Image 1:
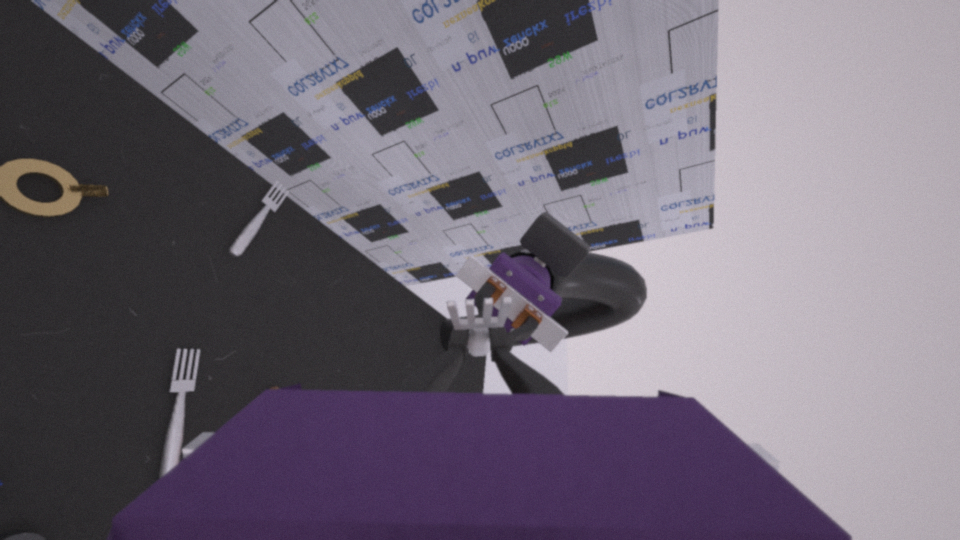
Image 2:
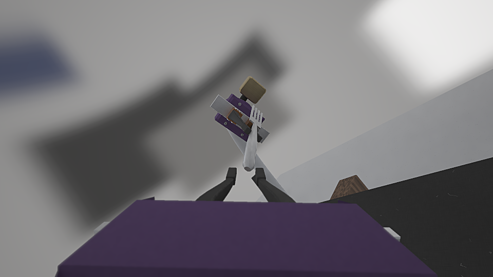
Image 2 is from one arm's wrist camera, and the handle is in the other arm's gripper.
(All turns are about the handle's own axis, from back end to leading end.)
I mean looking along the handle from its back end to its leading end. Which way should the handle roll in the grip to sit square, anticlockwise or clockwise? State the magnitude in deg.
4.5° clockwise
